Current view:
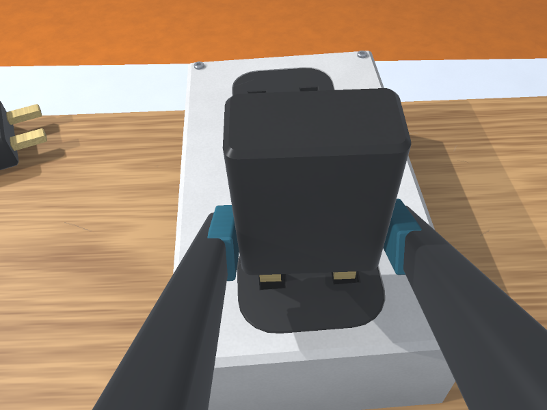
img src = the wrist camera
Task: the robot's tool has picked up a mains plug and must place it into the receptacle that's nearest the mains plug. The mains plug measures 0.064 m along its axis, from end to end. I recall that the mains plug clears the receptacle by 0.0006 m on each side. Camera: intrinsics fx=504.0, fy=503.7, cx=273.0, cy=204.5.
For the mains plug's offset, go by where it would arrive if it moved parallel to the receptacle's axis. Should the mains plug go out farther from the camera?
No
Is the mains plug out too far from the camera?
Yes
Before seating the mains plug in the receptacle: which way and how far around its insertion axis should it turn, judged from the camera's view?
counterclockwise 2.7°
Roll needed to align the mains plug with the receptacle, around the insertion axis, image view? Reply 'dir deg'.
ccw 2.7
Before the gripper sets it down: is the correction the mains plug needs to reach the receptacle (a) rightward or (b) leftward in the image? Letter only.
a
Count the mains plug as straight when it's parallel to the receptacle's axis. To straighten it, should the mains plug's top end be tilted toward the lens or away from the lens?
Away from the lens, 4.0 degrees.
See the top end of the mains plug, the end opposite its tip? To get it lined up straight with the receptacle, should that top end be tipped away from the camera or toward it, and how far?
Away from the camera, 4.0 degrees.
